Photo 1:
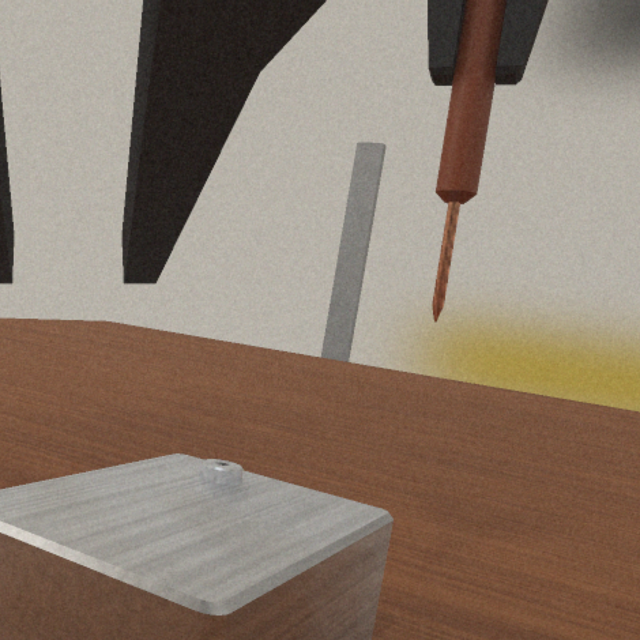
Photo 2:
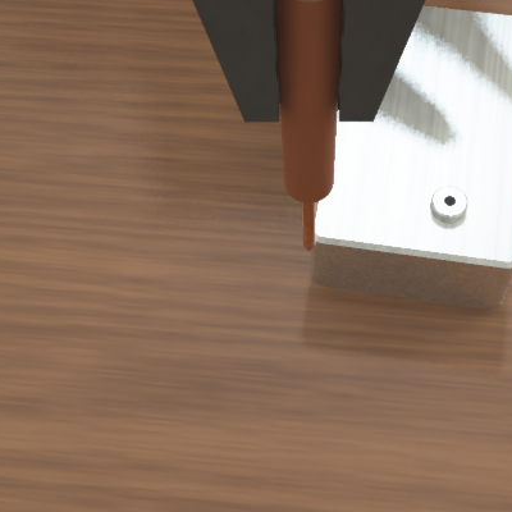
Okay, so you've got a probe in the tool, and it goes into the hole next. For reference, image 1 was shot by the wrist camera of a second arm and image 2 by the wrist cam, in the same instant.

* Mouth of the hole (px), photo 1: (222, 464)
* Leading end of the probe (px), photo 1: (435, 322)
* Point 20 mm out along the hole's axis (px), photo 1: (238, 358)
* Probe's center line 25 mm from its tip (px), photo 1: (456, 193)
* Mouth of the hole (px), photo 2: (449, 200)
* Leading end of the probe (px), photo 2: (309, 250)
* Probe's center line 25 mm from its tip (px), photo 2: (309, 181)
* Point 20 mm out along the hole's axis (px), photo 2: (461, 151)
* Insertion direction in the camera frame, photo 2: [0.02, 0.47, 0.88]
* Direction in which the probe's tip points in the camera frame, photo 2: [0.00, 0.45, 0.89]
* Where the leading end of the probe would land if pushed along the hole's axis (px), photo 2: (312, 317)
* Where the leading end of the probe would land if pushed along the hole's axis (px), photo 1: (406, 477)

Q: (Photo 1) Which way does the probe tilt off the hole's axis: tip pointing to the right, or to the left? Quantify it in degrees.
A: 1 degree right

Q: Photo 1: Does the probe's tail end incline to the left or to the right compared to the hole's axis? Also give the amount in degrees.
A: 1 degree left

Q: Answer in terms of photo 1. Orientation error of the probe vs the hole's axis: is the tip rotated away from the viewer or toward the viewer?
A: Toward

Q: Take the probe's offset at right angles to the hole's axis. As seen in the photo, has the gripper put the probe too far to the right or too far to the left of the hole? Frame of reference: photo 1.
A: It has put it too far to the right.

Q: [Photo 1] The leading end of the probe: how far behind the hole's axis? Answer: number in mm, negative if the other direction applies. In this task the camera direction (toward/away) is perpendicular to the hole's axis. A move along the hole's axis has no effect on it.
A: 21.4

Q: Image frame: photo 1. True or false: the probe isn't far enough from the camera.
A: False

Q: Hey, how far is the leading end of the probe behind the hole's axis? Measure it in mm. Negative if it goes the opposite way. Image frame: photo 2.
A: -30.7
